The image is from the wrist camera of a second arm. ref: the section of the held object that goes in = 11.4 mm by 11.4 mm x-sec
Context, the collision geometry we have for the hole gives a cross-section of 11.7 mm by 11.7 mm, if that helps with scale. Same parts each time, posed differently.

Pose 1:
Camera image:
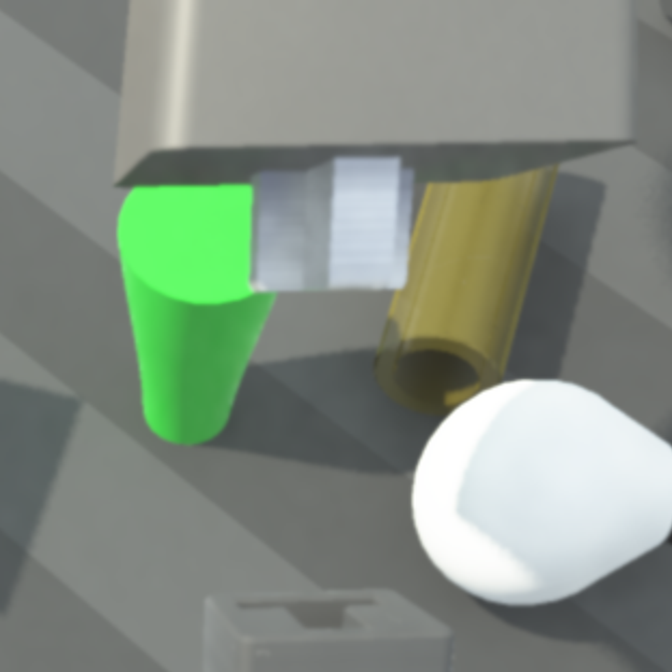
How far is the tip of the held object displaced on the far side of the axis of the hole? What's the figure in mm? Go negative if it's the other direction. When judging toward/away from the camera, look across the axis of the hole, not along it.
0

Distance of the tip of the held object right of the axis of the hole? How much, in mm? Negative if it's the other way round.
0
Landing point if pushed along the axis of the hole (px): [322, 610]

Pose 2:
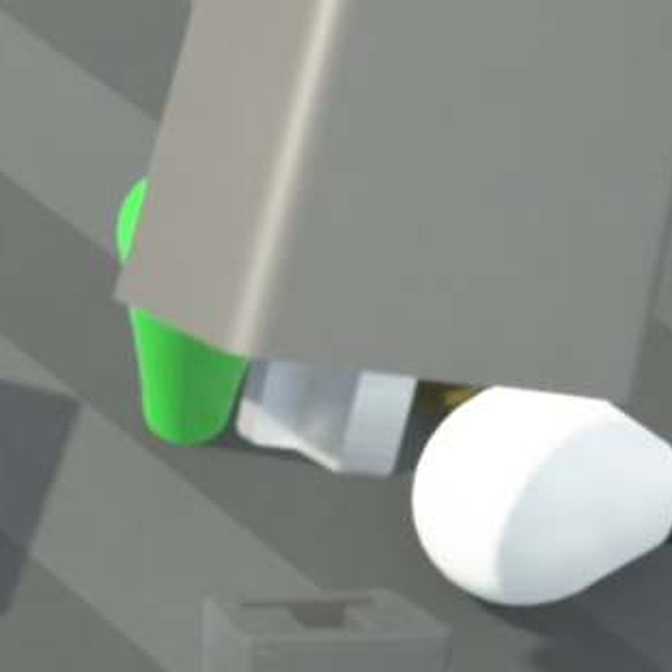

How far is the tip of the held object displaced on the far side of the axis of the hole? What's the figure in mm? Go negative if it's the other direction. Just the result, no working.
0

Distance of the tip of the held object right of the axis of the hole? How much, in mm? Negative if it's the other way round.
0
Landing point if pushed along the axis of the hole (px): [322, 611]

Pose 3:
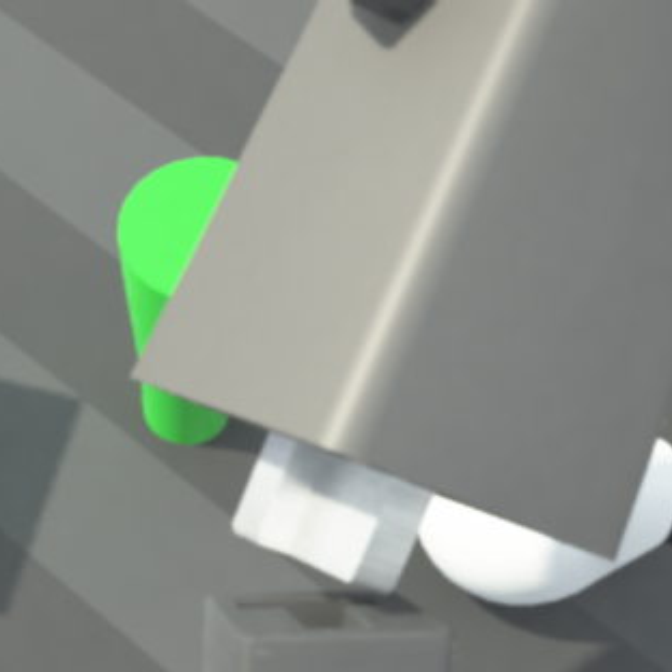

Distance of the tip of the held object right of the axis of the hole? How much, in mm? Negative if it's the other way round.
0
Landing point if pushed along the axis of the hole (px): [321, 610]

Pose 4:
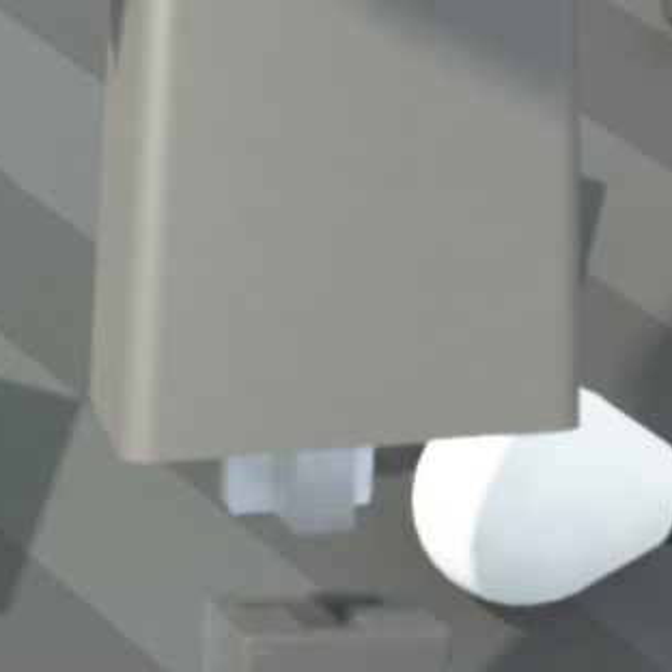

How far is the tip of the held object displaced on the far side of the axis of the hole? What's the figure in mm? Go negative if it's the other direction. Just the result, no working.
-1

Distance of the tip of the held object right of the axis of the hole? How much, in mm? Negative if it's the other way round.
-2
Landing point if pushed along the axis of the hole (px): [301, 611]

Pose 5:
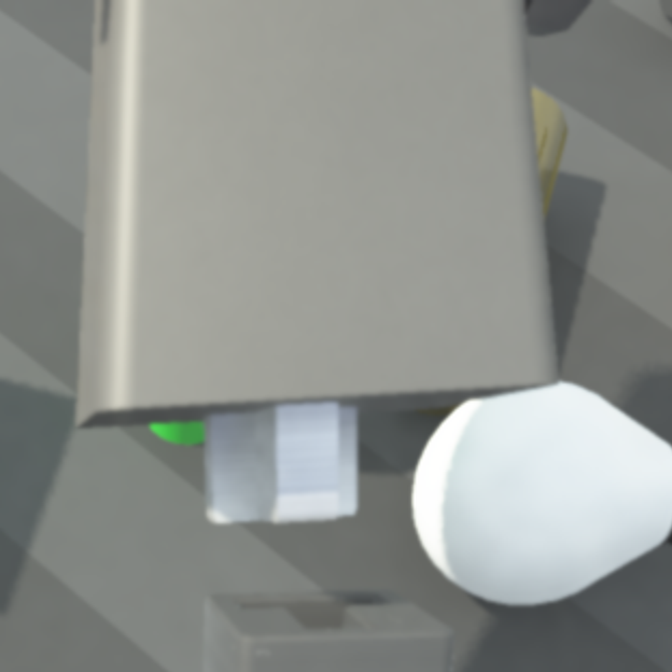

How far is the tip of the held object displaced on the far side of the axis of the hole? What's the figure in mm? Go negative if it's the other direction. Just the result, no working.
-2

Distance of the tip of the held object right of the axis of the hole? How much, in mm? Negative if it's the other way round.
-3
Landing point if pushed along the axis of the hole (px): [287, 615]

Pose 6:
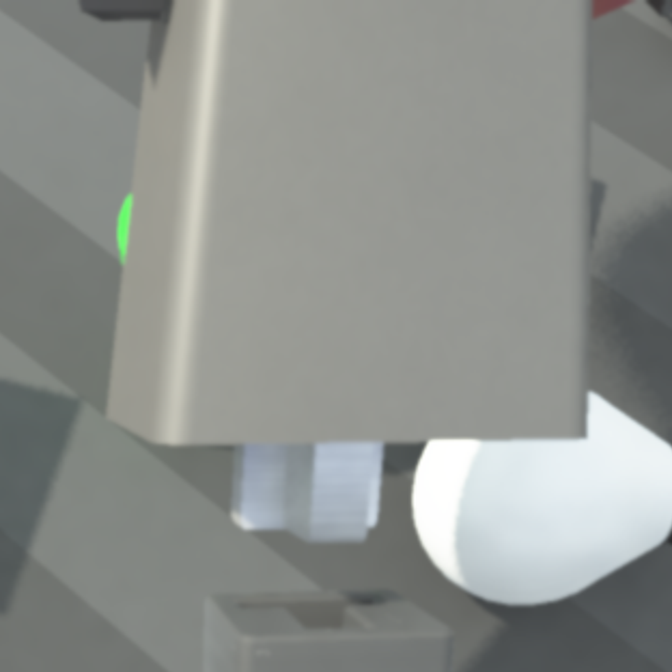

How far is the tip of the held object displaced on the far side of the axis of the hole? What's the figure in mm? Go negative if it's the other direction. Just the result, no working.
+2

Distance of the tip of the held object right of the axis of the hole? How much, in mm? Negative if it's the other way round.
-1
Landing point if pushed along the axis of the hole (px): [312, 604]

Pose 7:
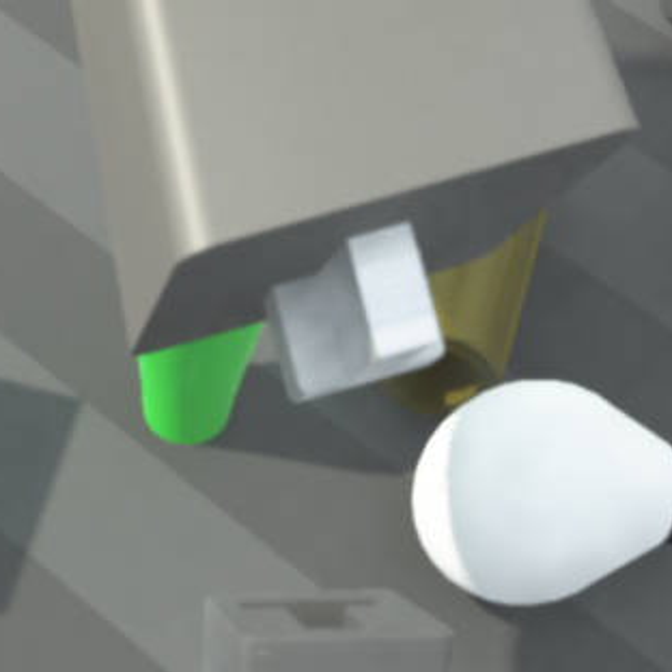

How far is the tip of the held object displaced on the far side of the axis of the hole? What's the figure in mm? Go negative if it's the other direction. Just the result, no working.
-2

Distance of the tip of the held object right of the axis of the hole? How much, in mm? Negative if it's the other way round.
+4
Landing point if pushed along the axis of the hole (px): [367, 616]
